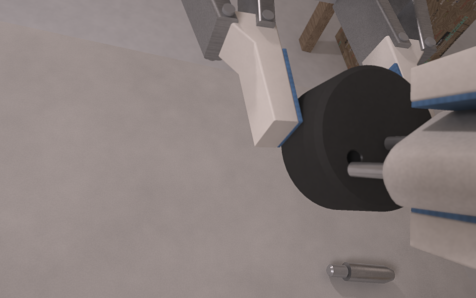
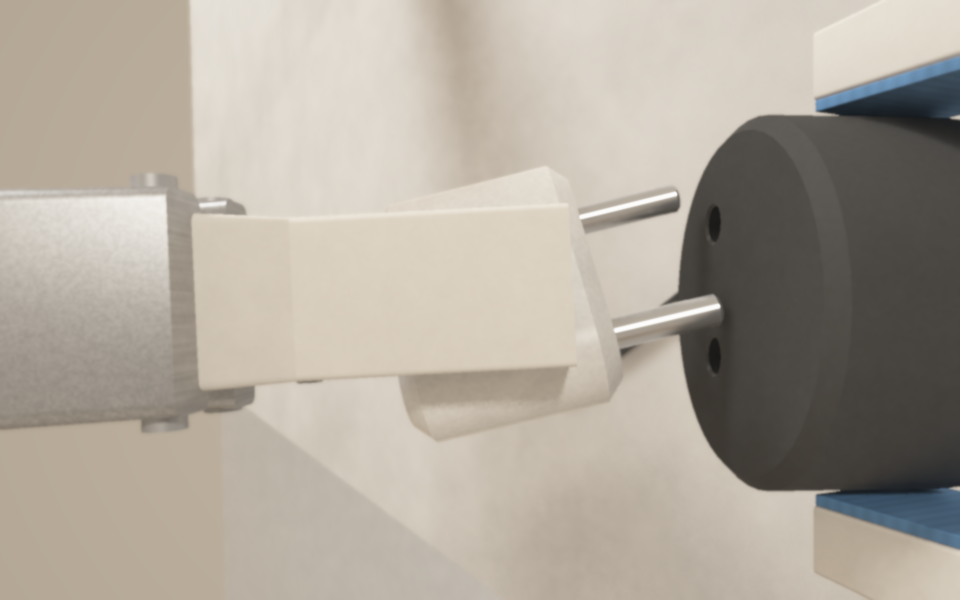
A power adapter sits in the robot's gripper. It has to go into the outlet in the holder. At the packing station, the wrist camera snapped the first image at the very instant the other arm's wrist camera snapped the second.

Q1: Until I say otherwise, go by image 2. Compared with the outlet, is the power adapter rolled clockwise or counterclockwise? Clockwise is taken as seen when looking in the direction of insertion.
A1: Counterclockwise
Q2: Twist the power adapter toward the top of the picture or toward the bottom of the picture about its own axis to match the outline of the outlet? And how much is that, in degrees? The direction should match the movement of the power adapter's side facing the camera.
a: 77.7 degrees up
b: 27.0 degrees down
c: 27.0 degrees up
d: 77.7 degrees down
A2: b
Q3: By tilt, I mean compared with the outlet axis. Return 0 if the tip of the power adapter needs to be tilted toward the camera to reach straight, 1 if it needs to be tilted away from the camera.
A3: 1
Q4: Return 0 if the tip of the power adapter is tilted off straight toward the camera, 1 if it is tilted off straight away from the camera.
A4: 0
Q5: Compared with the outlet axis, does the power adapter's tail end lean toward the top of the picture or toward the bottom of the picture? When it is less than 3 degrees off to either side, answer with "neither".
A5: Down
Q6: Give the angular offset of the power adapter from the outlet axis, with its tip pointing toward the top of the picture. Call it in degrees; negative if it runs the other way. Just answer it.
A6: 13.8
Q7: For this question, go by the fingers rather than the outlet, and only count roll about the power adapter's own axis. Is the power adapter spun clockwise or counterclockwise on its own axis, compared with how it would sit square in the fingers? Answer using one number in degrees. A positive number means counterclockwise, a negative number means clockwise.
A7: 25.3
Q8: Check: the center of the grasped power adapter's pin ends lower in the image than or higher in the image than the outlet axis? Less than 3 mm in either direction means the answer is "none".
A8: Higher
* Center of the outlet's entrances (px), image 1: (379, 158)
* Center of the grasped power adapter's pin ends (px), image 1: (370, 155)
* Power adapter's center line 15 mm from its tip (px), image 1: (415, 156)
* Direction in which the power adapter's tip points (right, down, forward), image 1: [-0.54, 0.01, 0.84]
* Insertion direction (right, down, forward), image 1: [-0.33, 0.13, 0.94]
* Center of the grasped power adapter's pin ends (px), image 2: (697, 250)
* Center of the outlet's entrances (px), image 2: (712, 289)
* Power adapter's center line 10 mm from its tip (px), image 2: (629, 267)
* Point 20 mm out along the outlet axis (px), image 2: (575, 289)
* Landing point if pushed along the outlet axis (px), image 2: (714, 250)
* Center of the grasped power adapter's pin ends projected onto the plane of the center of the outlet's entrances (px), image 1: (364, 156)
